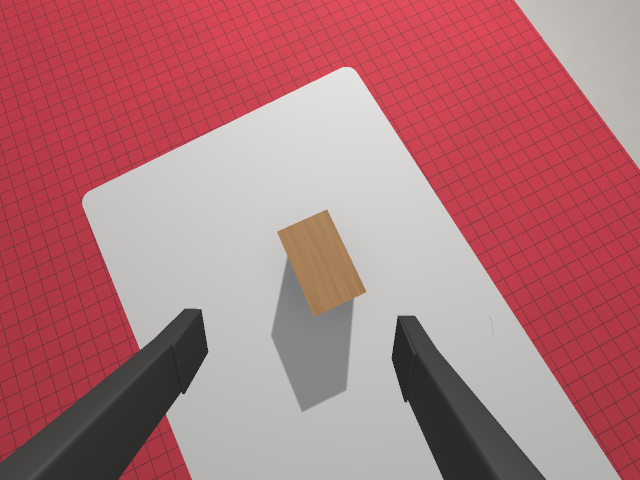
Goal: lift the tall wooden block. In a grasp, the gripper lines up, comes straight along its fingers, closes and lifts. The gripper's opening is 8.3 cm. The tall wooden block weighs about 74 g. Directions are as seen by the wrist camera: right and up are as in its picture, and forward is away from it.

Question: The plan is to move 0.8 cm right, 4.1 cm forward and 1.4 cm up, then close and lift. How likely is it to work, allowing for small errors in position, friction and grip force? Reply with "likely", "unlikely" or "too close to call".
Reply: too close to call
